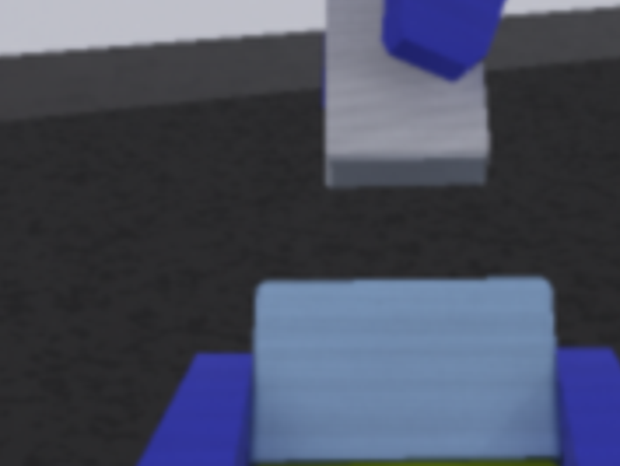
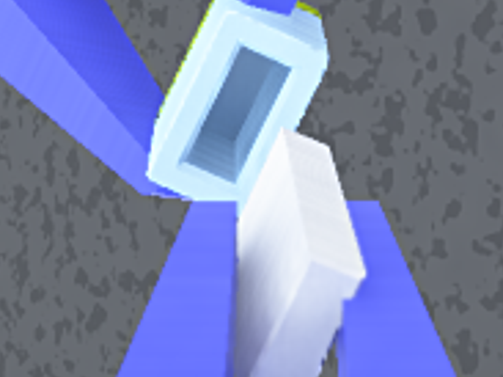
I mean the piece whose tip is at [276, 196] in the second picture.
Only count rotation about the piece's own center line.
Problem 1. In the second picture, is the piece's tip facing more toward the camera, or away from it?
away

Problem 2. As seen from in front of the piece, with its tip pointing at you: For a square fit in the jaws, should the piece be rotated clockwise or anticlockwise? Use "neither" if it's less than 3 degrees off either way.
clockwise

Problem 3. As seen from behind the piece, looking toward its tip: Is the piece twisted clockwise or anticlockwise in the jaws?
clockwise

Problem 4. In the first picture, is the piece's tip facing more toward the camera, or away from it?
toward
